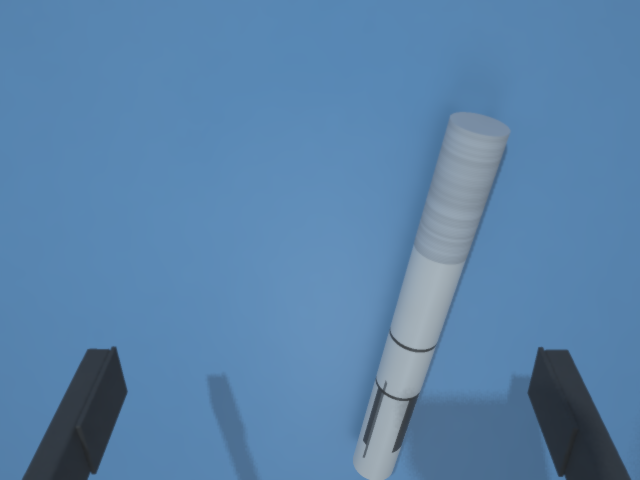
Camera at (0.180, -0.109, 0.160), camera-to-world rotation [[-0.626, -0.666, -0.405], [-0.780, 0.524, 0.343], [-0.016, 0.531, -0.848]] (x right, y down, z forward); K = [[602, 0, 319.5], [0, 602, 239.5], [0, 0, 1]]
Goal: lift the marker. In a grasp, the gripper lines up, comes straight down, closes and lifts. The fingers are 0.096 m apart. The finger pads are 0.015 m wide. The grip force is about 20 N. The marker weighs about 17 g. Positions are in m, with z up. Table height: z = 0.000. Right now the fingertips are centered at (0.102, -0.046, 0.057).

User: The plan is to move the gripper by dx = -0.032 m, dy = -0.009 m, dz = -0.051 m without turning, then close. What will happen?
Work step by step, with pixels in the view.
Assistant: Open fingertips: (261, 301) and (560, 301)
Their height above the table: 0.006 m
Way in: clear.
The fingers overlap it by 0.010 m from their tips.
Width at the pads: 0.018 m
Once gripped, the pads press on it head-on.
Weight: about 17 g
Center of mass: (416, 324), 0.007 m horizontally from the middle of where it's gripped
The pads can hold that.
Answer: It's held firmly, and lifts cleanly.

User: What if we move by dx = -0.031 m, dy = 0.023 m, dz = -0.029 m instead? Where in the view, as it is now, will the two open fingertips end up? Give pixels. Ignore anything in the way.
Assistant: (177, 393) and (488, 393)
